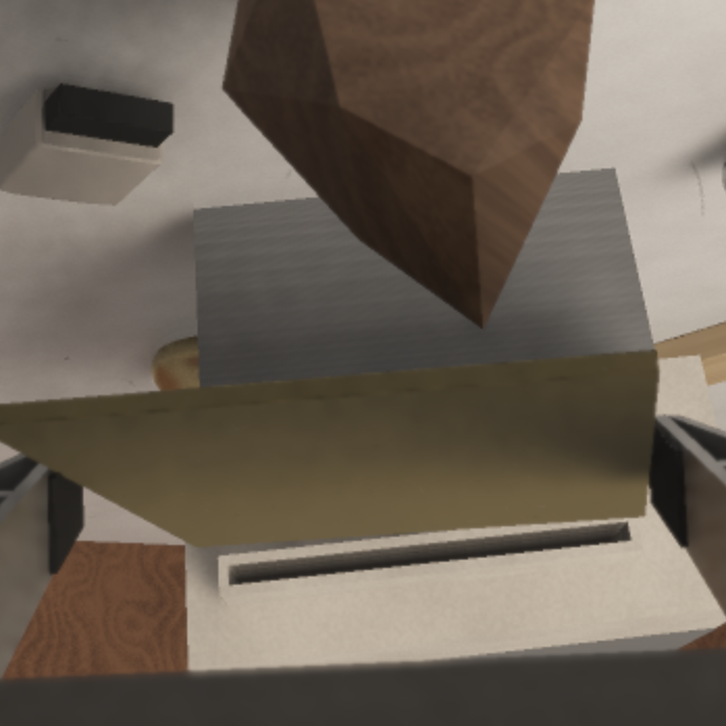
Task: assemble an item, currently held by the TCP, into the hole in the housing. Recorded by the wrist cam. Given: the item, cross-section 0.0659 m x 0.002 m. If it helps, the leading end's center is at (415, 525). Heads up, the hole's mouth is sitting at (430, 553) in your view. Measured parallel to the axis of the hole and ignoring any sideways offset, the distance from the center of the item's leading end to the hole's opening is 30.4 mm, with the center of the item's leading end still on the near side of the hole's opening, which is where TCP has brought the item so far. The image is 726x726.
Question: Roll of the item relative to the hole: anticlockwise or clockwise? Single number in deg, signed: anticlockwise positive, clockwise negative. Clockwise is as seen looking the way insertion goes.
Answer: -3.6
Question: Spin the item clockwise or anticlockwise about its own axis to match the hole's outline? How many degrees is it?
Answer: 3.6° anticlockwise
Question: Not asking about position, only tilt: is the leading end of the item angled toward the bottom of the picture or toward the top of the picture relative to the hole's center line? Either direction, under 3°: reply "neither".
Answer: neither
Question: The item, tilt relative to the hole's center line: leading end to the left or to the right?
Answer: right
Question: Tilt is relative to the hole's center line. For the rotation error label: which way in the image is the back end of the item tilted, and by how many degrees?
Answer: Left, 8.7°
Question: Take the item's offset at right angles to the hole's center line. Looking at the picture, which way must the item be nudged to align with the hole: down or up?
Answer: Up
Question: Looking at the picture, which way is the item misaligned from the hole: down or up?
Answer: Down
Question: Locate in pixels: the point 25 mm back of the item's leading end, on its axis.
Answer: (391, 494)
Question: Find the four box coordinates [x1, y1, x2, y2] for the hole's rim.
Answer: [227, 521, 631, 585]
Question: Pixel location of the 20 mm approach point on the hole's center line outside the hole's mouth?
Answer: (434, 532)
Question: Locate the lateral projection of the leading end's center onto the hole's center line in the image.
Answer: (437, 519)
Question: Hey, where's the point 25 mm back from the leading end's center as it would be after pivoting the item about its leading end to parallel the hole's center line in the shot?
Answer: (420, 491)
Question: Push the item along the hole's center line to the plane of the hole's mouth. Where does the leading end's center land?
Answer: (411, 558)
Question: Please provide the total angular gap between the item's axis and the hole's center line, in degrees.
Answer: 8.8
